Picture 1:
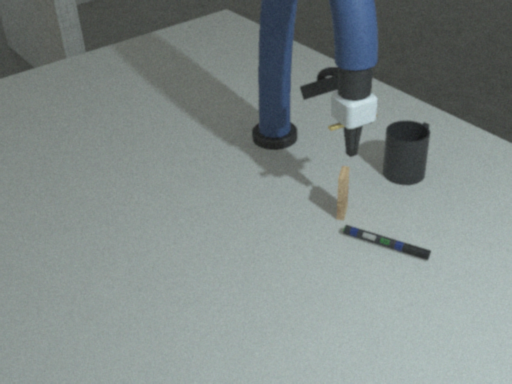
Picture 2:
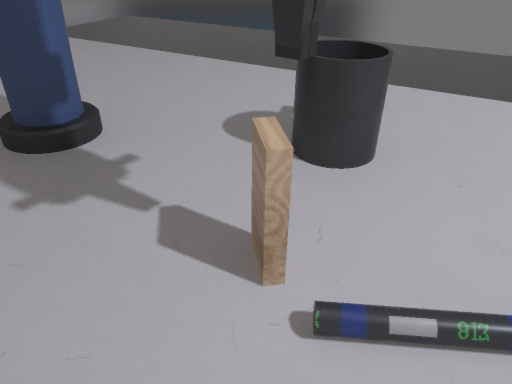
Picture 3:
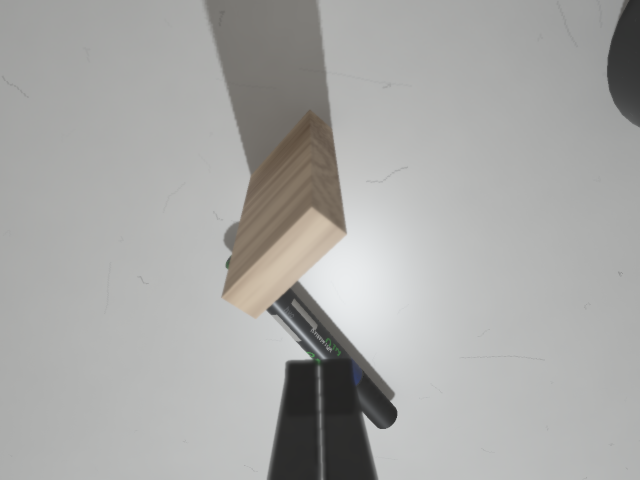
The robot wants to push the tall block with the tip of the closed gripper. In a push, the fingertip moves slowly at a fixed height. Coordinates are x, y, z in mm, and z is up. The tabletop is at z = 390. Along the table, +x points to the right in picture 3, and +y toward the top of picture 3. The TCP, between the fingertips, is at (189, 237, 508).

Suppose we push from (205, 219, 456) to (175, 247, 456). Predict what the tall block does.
It starts to tip over.
